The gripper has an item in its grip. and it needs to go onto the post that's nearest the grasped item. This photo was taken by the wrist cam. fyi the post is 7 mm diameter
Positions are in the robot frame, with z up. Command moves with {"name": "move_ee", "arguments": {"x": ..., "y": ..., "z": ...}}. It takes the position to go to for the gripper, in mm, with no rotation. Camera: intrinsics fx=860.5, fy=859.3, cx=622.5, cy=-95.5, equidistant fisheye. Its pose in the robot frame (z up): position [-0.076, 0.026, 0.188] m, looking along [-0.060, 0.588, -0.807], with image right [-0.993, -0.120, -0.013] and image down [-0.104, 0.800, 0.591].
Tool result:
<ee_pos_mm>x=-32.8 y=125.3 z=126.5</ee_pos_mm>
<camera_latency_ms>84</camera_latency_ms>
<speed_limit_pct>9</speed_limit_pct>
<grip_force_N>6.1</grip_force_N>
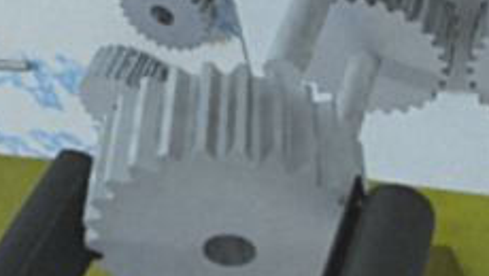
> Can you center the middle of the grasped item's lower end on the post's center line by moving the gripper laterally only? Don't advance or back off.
{"name": "move_ee", "arguments": {"x": -34.1, "y": 128.3, "z": 126.5}}
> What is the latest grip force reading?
6.1 N
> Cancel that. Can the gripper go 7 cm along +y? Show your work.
Now at x=-32.8 y=125.3 z=126.5
Move by x=0.0 y=70.0 z=0.0
x: -32.8 + 0.0 = -32.8
y: 125.3 + 70.0 = 195.3
z: 126.5 + 0.0 = 126.5
Final answer: {"name": "move_ee", "arguments": {"x": -32.8, "y": 195.3, "z": 126.5}}
